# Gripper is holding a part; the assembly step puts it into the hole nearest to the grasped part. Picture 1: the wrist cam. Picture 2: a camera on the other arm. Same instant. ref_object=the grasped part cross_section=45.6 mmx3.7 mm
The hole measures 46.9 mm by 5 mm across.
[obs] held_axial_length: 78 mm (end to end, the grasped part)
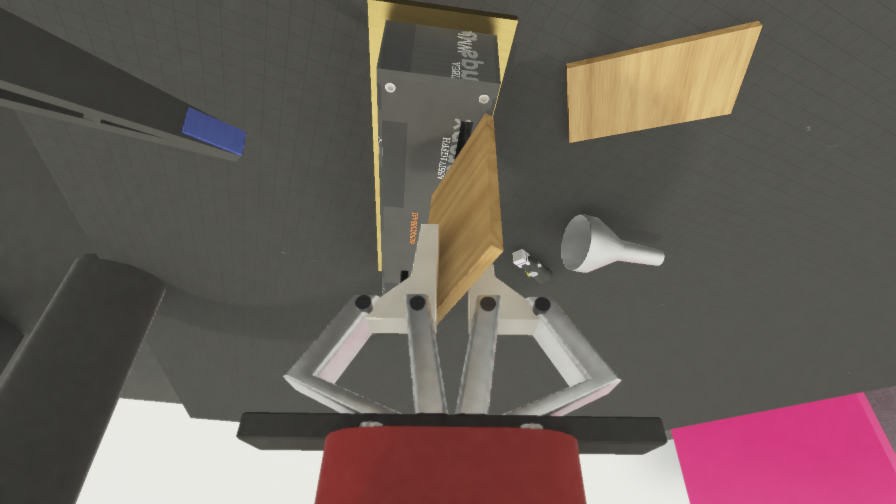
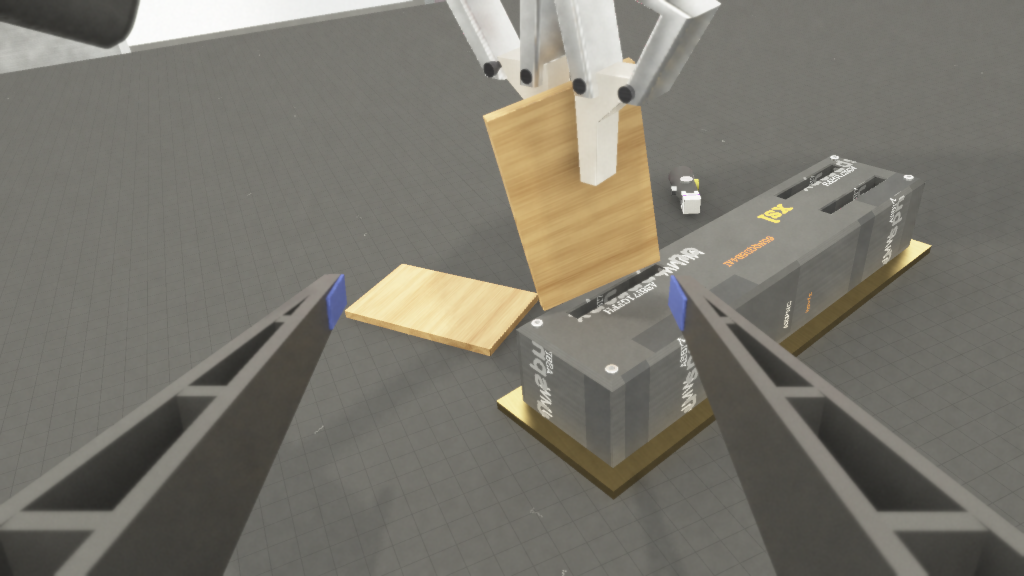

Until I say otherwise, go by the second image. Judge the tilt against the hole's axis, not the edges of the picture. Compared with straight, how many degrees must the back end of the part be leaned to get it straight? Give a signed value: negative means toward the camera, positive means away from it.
+13°
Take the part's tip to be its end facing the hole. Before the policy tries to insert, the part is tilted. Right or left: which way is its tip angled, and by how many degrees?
Right, 8 degrees
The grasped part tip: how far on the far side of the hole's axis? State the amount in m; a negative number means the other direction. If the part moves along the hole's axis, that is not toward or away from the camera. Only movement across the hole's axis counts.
-0.008
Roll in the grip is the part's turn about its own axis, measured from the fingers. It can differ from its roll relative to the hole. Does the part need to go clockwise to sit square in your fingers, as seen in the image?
No
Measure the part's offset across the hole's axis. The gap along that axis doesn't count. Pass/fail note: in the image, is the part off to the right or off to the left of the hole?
Off to the left
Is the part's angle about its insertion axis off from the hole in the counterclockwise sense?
No.
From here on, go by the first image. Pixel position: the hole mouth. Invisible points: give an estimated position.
[459, 163]
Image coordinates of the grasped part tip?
[460, 159]
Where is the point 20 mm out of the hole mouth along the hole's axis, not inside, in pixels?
[458, 196]
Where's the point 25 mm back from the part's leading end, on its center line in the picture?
[458, 192]
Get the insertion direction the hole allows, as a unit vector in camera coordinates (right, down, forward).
[0.02, -0.84, 0.55]
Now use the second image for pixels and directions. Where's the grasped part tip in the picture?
[600, 282]
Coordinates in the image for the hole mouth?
[618, 288]
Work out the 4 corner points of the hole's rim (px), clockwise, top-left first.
[568, 312], [655, 262], [665, 267], [577, 317]
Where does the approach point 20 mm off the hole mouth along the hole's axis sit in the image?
[618, 241]
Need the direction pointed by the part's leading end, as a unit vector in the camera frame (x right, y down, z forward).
[0.22, 0.69, 0.69]
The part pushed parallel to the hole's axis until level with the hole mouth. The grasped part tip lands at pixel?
[601, 300]
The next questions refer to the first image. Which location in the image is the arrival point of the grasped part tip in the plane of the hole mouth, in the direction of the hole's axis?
[460, 146]
